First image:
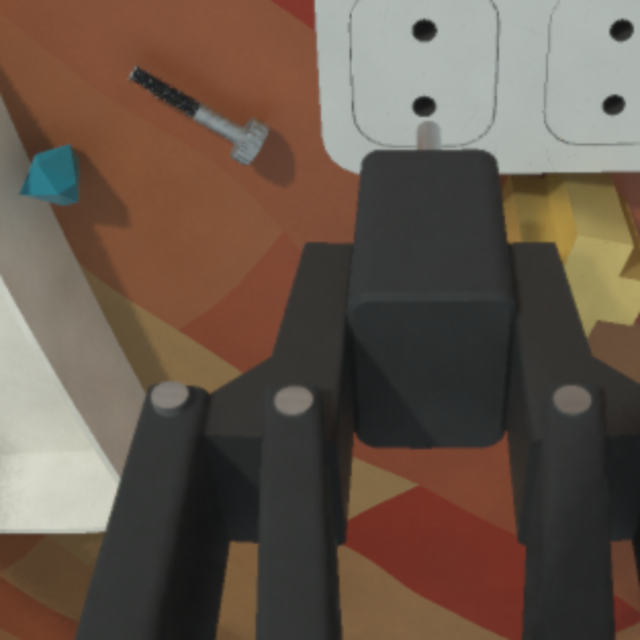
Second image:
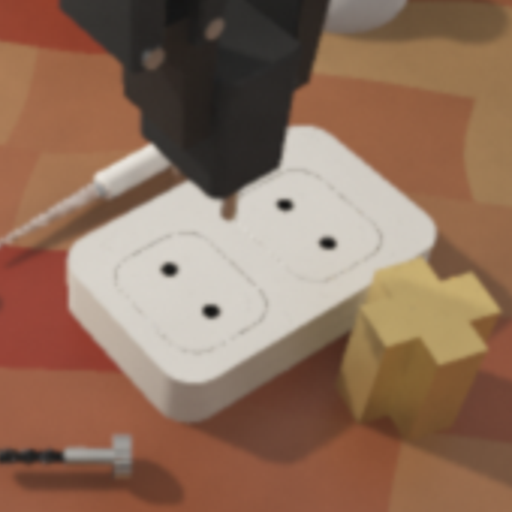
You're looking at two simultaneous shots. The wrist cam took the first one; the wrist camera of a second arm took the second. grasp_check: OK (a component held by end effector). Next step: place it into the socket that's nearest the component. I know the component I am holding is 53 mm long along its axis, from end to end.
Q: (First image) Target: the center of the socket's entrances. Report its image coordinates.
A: (424, 69)
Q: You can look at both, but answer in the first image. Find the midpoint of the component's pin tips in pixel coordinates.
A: (428, 173)
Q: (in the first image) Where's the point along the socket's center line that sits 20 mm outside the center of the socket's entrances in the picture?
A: (426, 114)
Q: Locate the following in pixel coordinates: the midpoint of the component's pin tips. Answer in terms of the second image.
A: (204, 194)
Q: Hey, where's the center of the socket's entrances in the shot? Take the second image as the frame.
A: (190, 290)
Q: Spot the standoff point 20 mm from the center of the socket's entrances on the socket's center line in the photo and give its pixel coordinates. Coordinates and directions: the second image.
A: (195, 243)
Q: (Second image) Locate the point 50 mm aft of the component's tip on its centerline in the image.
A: (221, 39)
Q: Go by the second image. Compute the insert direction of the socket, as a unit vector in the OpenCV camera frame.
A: [0.03, 0.58, 0.81]
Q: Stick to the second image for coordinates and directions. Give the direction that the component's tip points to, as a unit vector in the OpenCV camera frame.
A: [0.05, 0.58, 0.81]
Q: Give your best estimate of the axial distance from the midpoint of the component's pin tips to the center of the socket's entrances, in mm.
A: 40 mm
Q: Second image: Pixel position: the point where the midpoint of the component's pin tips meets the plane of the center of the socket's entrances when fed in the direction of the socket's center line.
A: (192, 292)
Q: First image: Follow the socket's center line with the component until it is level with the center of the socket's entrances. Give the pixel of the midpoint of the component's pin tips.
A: (424, 73)
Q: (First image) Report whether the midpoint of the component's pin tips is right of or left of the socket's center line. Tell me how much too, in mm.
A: 0 mm
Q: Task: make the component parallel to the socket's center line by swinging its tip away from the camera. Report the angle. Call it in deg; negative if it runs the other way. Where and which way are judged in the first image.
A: 0
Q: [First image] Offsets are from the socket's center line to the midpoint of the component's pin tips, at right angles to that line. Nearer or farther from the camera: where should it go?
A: nearer
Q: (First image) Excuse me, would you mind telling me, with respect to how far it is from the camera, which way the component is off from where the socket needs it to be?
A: Too far from the camera
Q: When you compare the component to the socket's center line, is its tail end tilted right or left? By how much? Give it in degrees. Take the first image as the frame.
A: Left, 1 degree
